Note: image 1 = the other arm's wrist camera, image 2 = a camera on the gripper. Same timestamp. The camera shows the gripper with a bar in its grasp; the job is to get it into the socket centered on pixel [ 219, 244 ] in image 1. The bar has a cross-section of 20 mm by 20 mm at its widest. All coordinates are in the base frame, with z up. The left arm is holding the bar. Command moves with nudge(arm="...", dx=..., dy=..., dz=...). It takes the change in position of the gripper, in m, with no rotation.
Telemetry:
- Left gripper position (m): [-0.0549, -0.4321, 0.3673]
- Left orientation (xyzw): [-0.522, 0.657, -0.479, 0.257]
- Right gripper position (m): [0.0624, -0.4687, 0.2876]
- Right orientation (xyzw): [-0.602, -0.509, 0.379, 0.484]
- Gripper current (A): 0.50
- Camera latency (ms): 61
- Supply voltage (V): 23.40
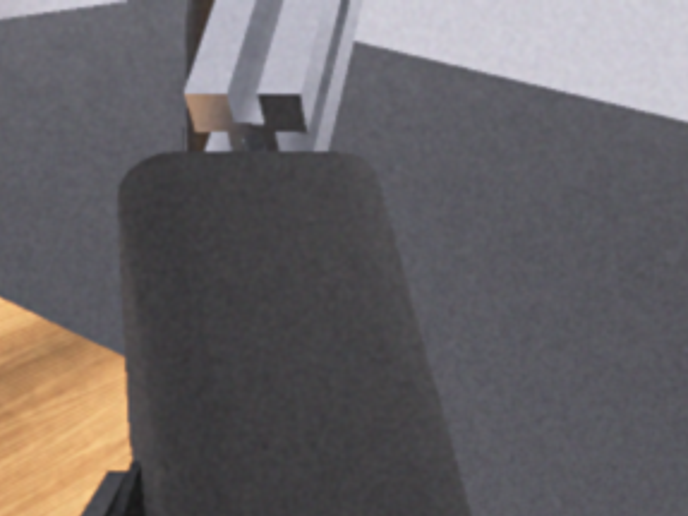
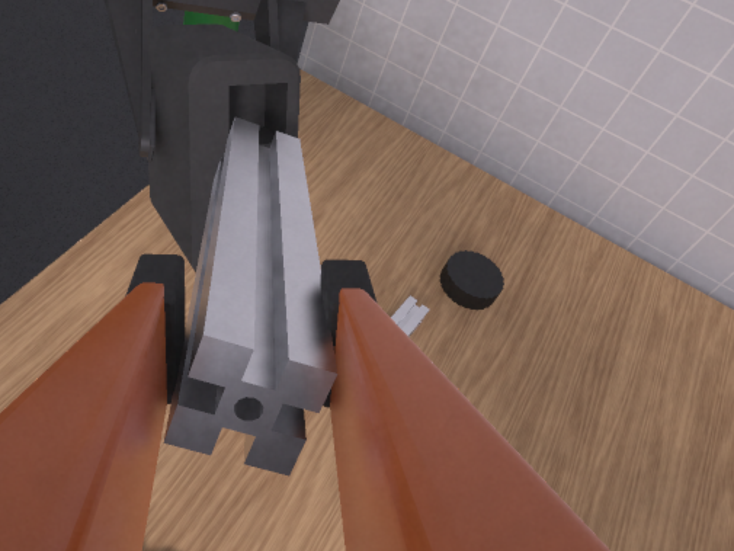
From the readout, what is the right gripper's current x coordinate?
0.0624
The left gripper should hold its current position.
nudge(arm="left", dx=0.0000, dy=0.0000, dz=0.0000)
